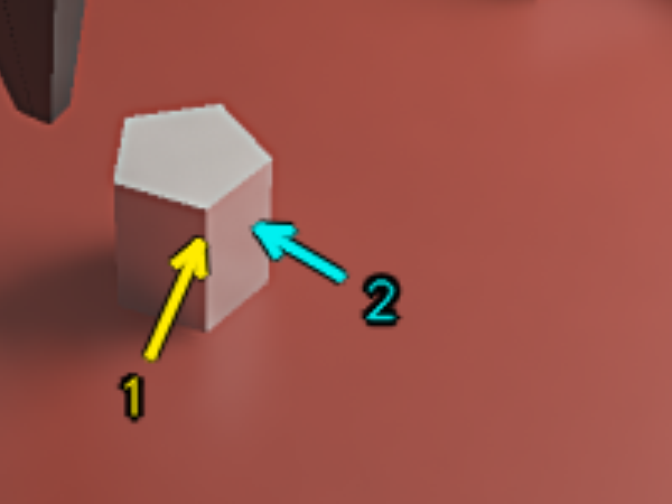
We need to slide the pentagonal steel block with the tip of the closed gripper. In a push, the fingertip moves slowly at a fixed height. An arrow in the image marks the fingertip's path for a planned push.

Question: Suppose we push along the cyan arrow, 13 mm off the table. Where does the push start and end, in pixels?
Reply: From (340, 276) to (260, 229)

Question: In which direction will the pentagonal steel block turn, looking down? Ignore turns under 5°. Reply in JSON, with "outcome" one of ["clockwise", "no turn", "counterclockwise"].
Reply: {"outcome": "counterclockwise"}
